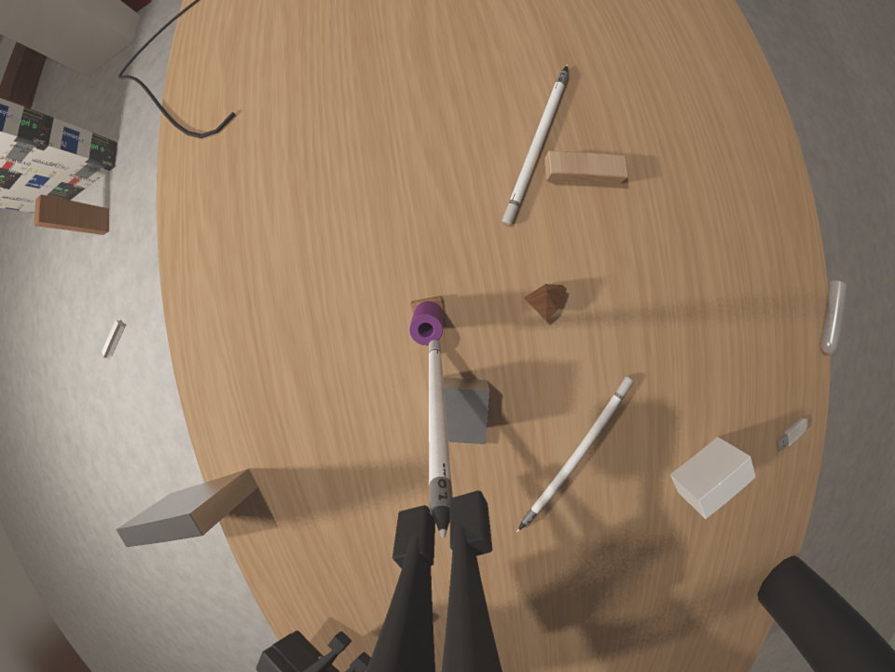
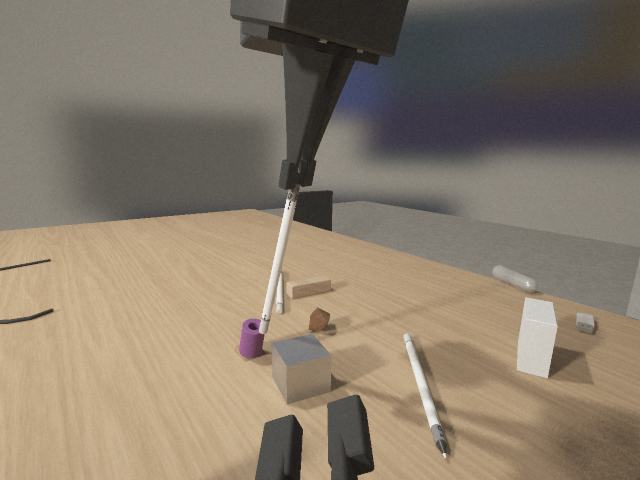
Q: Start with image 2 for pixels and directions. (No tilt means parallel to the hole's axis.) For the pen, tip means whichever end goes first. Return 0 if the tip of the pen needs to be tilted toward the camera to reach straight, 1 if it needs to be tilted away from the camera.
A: 1
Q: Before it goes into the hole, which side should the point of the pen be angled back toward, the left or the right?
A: It should be angled back toward the right.
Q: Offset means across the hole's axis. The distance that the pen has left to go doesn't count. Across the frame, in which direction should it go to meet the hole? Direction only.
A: left
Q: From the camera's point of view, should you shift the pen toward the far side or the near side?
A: The far side
